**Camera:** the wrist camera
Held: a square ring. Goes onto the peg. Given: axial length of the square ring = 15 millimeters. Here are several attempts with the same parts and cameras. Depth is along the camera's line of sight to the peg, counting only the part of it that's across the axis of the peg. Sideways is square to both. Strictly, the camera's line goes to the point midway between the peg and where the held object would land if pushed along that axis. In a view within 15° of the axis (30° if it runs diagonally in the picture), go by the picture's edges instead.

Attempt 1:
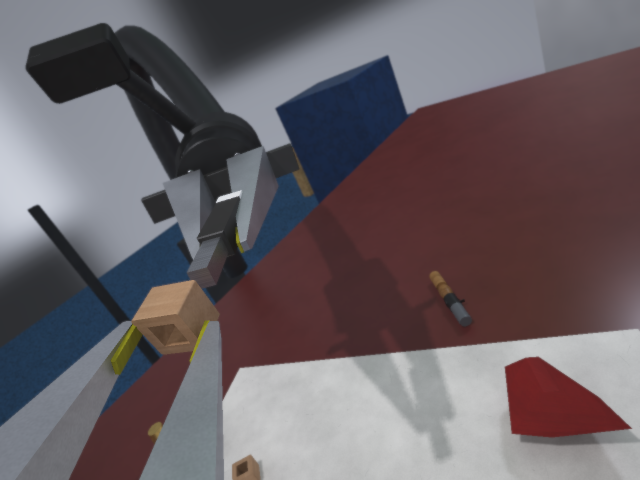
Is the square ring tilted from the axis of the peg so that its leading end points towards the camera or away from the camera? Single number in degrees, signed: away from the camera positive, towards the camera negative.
-12.9

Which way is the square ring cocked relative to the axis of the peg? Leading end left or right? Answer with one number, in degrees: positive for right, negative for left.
1.7

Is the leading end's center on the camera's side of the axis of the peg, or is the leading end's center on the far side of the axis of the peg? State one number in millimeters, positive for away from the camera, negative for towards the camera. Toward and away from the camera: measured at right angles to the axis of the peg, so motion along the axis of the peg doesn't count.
-0.8

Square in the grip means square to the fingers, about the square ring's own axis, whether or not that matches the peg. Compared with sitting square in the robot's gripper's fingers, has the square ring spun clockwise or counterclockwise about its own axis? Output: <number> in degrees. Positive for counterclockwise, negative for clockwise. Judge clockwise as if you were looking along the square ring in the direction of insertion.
20.3

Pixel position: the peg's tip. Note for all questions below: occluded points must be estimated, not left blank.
x=201, y=278

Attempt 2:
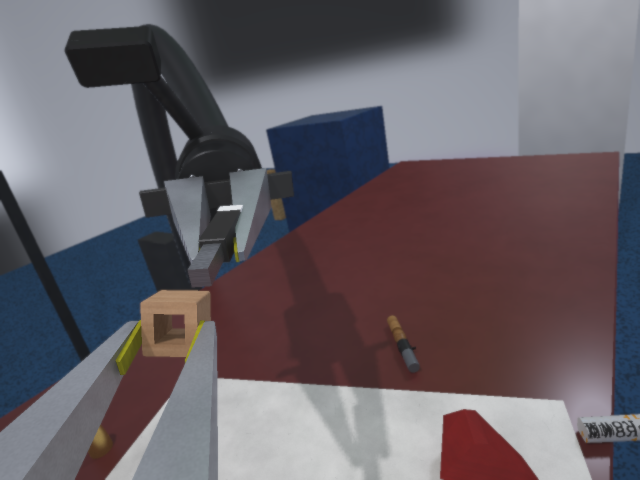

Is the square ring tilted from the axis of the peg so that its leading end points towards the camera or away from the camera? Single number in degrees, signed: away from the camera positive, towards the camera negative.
14.7

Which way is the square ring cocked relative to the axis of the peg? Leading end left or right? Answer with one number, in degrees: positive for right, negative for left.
9.9

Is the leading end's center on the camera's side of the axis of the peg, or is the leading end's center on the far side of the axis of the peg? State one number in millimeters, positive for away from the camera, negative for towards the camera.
-1.5

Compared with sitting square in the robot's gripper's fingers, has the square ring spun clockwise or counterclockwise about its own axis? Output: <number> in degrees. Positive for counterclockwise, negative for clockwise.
-0.3

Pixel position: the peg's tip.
x=199, y=278

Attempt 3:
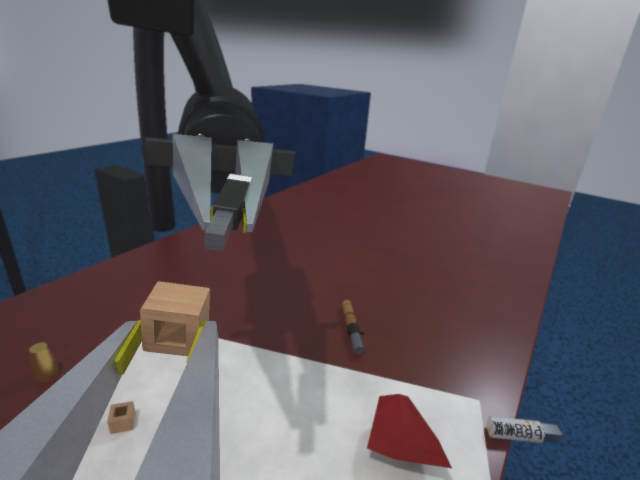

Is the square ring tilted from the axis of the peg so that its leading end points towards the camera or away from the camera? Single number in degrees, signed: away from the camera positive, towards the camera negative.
-0.1

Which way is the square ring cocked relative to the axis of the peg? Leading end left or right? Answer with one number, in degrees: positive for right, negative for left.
0.2

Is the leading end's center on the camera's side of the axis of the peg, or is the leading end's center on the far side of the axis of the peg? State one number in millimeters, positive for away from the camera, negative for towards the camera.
0.0

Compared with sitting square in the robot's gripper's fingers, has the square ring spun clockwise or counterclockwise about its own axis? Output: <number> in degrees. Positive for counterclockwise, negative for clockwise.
-9.1

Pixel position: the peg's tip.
x=214, y=241

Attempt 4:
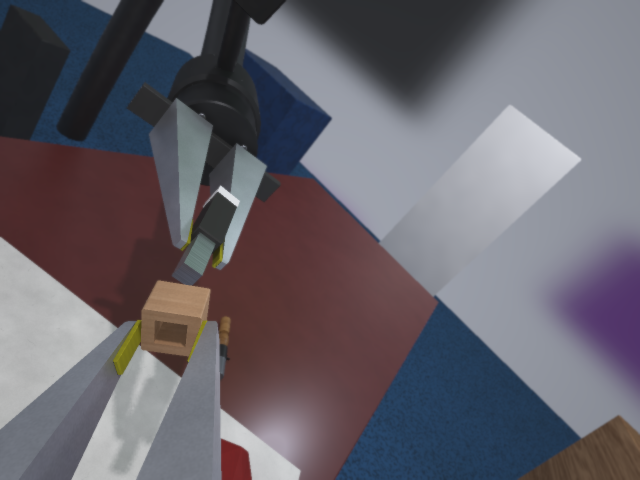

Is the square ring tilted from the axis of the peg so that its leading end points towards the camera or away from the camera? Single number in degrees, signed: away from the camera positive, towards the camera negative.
-1.0

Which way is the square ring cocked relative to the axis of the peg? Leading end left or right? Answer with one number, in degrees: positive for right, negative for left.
-1.9

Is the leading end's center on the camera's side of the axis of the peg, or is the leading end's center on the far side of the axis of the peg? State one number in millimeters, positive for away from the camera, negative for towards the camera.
-2.1

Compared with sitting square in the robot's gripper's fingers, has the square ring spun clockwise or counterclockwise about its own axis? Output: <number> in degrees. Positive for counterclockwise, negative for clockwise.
-13.1

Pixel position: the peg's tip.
x=186, y=275

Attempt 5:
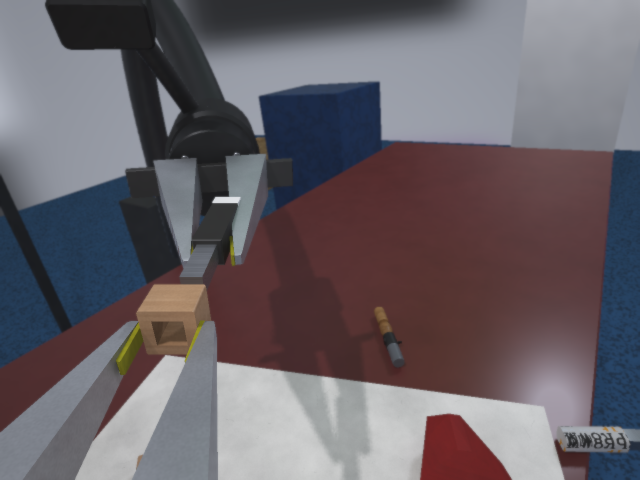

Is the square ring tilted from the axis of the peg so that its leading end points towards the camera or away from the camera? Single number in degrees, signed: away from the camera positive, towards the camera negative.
0.0

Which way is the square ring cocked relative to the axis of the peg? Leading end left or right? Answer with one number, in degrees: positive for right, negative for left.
0.0

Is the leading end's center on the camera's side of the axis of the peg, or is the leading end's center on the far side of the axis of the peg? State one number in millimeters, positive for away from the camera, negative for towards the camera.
0.0

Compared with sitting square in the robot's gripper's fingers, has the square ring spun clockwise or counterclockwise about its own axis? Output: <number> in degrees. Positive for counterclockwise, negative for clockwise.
0.0

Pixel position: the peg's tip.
x=192, y=286
